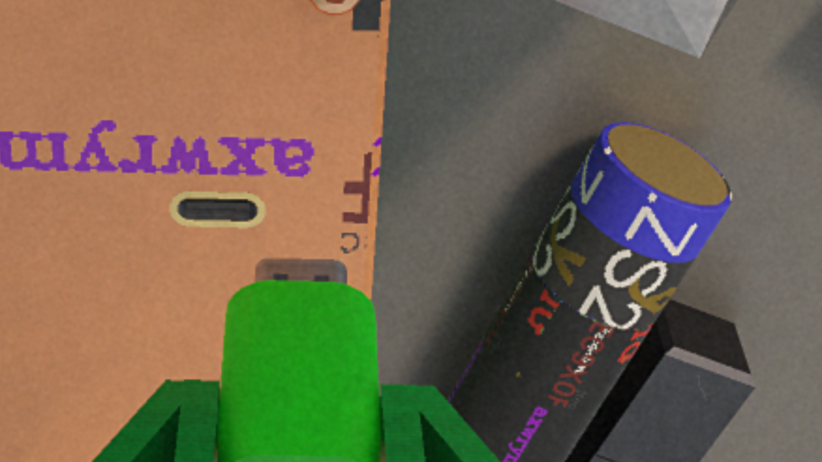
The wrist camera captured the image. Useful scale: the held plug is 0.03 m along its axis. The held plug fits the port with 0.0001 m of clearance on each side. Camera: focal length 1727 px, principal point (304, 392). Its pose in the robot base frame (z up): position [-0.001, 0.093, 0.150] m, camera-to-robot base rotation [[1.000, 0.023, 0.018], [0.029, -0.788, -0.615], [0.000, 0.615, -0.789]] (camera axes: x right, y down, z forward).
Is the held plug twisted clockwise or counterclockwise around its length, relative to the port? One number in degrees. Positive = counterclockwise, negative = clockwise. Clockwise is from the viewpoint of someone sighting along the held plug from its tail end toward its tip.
0
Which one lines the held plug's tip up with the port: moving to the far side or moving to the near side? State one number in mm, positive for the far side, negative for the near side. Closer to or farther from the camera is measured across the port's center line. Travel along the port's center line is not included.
10
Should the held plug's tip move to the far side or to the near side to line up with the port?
Far side
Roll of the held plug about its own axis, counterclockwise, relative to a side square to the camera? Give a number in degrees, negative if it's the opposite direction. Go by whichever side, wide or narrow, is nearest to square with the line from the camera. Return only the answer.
-1
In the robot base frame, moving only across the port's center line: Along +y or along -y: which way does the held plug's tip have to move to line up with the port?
-y
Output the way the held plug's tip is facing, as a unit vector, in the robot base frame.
[0.01, -0.01, -1.00]
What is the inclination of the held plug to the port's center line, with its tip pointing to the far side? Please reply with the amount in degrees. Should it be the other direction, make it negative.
0
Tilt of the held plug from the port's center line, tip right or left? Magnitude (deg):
0°
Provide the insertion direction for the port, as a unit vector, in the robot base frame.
[0.00, 0.00, -1.00]
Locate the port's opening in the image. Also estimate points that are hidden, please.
(217, 209)
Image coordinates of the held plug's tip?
(301, 268)
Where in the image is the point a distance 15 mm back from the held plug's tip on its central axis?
(299, 368)
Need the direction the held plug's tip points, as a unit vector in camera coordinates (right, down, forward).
[0.01, -0.61, 0.79]
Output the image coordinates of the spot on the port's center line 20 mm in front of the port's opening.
(209, 319)
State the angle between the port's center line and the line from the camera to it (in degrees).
32
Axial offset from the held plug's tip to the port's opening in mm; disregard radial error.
26 mm
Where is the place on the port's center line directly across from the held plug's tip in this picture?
(206, 355)
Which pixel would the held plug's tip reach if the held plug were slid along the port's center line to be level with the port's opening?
(301, 127)
